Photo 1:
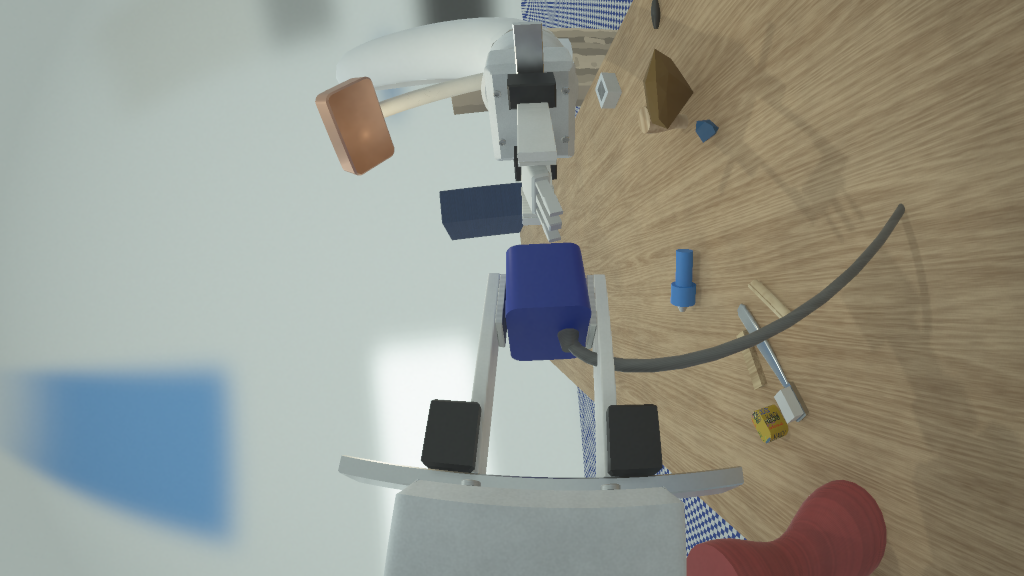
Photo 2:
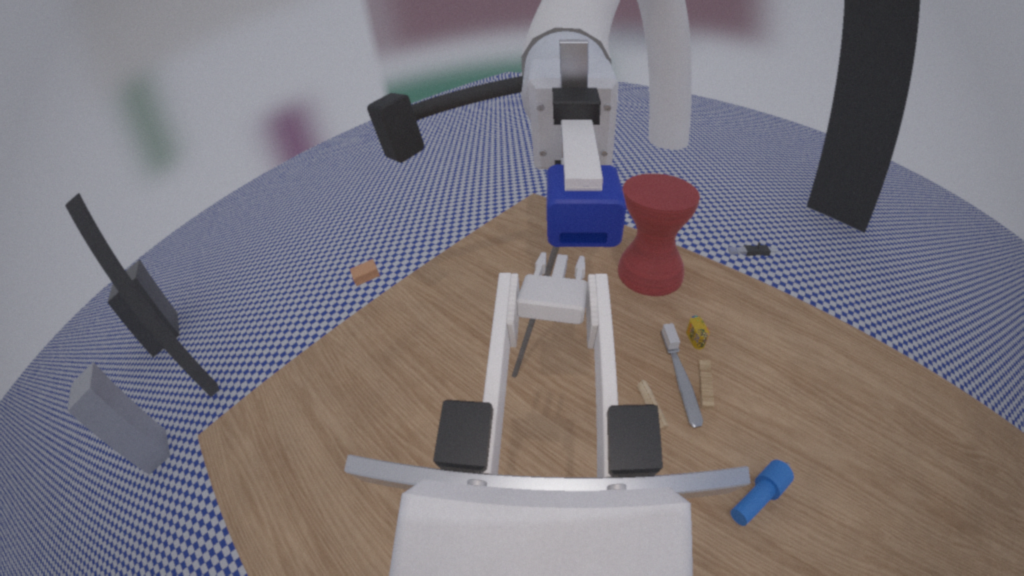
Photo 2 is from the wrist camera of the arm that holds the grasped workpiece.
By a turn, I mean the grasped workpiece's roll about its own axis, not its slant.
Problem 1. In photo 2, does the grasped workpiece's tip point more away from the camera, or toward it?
away

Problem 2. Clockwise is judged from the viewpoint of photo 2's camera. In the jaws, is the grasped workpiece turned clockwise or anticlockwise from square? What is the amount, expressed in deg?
1° clockwise

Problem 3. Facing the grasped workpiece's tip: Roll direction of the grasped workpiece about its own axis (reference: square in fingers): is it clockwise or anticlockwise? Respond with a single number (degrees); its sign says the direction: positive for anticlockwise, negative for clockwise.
1

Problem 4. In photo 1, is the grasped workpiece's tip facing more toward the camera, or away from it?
toward

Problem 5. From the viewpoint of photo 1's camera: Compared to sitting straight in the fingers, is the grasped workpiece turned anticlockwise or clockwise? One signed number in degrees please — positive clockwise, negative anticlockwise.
-1
